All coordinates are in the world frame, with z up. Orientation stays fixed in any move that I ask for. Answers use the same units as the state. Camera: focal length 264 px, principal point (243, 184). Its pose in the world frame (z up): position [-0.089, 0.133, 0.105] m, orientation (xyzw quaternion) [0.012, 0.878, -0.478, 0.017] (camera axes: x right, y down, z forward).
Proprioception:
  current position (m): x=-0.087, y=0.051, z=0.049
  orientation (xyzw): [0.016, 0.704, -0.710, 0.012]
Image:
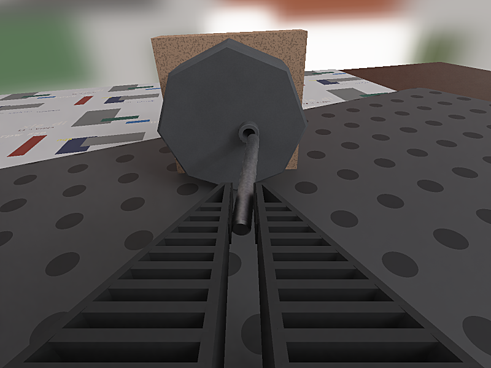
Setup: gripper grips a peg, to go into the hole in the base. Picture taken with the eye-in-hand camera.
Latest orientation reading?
[0.016, 0.704, -0.710, 0.012]

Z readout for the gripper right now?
0.049 m

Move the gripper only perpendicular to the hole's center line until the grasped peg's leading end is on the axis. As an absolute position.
x=-0.085, y=0.051, z=0.050
